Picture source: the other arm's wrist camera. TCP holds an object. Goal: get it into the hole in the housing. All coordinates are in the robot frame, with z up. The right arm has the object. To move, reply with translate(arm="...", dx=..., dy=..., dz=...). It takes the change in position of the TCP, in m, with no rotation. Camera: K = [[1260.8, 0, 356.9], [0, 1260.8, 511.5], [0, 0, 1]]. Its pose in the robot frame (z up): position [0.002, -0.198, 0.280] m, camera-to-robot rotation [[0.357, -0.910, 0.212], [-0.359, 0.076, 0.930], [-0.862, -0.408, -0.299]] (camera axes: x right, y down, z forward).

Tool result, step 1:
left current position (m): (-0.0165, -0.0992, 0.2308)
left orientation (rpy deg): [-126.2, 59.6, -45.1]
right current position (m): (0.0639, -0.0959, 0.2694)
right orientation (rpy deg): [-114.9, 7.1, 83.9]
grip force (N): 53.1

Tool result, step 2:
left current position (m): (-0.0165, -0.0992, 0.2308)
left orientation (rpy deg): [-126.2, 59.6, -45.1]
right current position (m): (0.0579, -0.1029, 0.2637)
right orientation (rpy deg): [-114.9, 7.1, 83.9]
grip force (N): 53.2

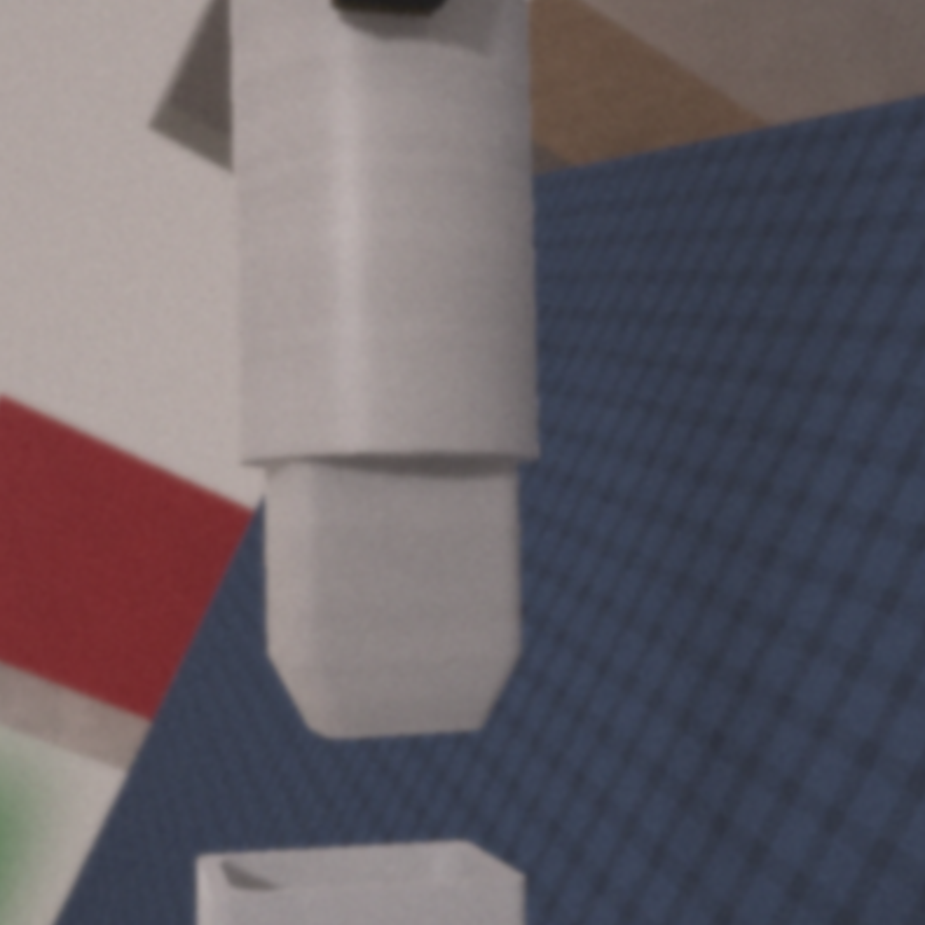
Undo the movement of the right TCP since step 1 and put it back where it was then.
translate(arm="right", dx=0.0060, dy=0.0070, dz=0.0057)

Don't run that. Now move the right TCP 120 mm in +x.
translate(arm="right", dx=0.1200, dy=0.0000, dz=0.0000)

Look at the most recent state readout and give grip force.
53.2 N
